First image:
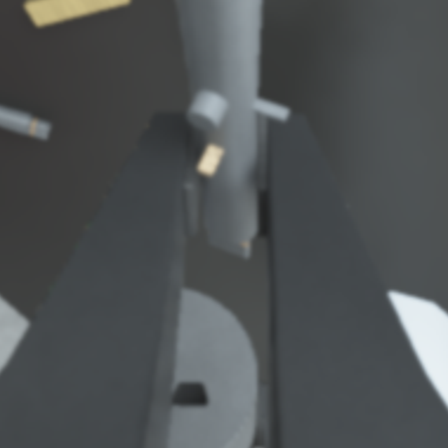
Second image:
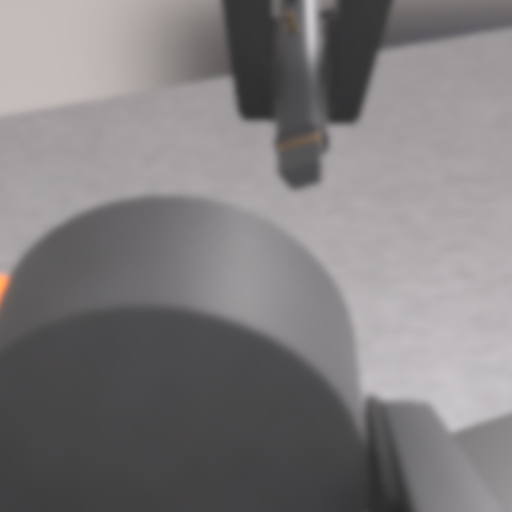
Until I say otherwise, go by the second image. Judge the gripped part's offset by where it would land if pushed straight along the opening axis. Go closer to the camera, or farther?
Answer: Closer.

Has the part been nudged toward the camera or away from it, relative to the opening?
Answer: Away from it

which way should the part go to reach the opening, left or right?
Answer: left

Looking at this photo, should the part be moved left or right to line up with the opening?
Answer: It should be moved left.

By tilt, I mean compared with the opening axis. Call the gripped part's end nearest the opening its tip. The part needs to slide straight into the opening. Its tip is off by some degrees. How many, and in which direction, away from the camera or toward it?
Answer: 10 degrees, away from the camera.
